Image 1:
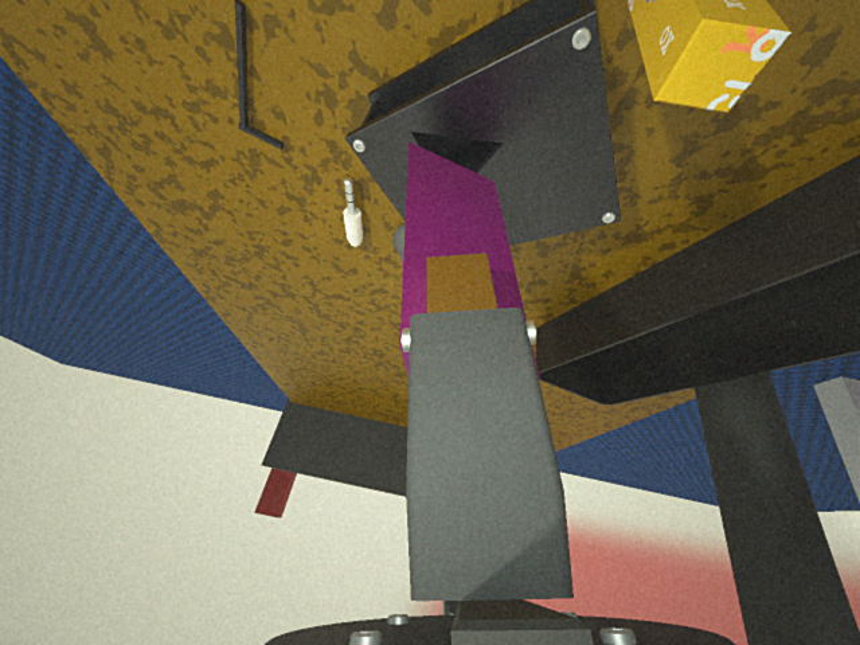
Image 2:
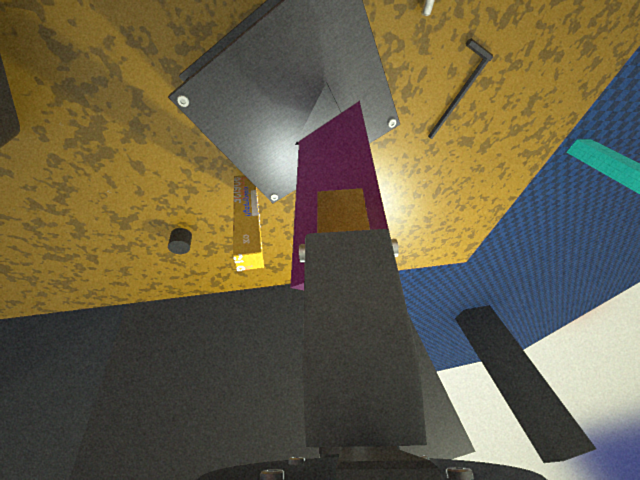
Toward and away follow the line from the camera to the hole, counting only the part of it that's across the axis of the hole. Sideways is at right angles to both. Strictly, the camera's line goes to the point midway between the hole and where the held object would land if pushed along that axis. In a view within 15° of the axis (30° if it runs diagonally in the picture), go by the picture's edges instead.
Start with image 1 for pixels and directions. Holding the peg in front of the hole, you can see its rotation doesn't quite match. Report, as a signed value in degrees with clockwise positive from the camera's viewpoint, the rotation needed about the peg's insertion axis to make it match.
-24 degrees
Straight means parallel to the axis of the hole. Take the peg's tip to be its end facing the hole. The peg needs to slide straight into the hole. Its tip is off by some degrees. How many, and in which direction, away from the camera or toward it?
8 degrees, away from the camera.
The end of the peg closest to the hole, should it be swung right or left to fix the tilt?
It should be swung right.
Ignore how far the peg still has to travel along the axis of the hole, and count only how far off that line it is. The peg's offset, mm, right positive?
-3 mm
